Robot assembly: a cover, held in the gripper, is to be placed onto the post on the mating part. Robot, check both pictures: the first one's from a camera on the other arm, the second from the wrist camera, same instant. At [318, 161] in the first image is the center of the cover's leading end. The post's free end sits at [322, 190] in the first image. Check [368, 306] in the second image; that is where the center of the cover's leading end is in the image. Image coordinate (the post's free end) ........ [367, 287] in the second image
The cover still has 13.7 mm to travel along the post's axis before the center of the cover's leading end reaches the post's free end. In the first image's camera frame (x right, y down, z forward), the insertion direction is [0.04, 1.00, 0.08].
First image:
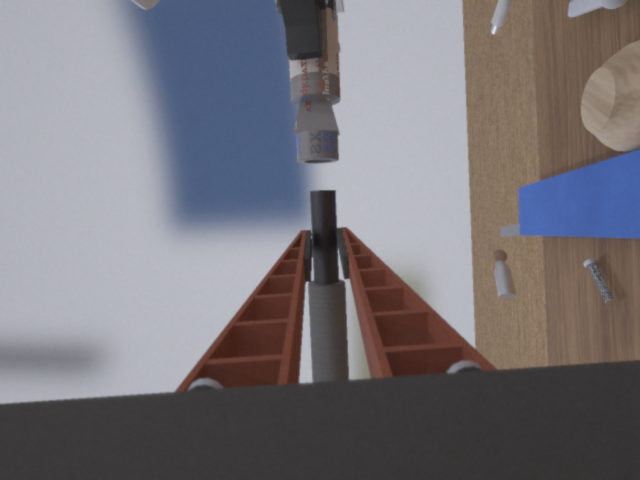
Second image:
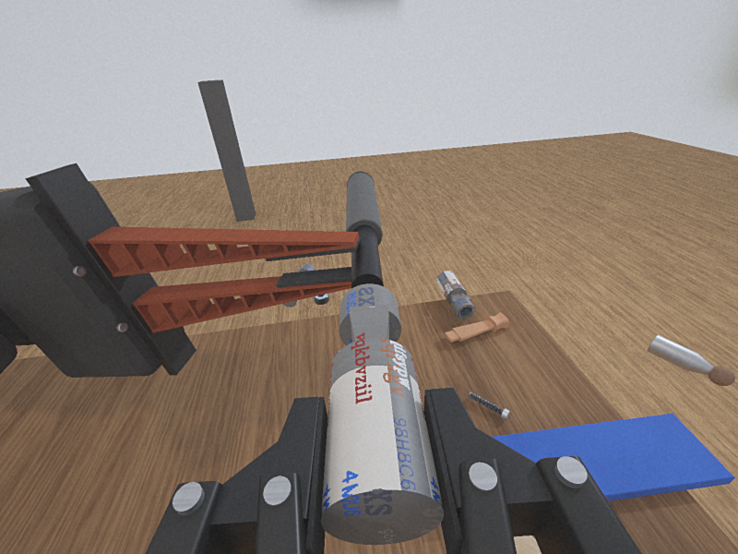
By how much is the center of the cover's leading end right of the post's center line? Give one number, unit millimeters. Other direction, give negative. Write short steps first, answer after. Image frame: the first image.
Leading end at [318, 161], post at [322, 190]
Gap along the axis ≈ 13.7 mm
Pushed straight on, it lands at [319, 190]
Its miss has a component of 3.3 px left
Scale that way ≈ 2.14 px/mm
Offset = 3.3 / 2.14 = 1.5 mm
Final answer: -1.5

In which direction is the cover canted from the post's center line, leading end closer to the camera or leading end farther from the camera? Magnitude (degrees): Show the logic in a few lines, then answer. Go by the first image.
Leading end at [318, 161]
30 mm back along its center line: [315, 94]
If it were straight, that would be at [315, 95]
The difference has a component of 0.0 px closer to the camera
At about 0.67 px/mm, that's 0.0 / 0.67 = 0.0 mm
Its tail end leans asin(0.0 / 30) = 0° that way
Final answer: 0 degrees
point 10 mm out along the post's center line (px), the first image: [321, 169]
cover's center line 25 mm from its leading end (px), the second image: [372, 362]
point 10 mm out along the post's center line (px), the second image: [368, 303]
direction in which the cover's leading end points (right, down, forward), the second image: [-0.04, -0.55, 0.83]
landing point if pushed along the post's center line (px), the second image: [367, 284]

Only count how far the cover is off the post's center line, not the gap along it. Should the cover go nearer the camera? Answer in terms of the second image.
No

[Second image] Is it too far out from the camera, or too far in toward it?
Too far in toward the camera, 1.6 mm.
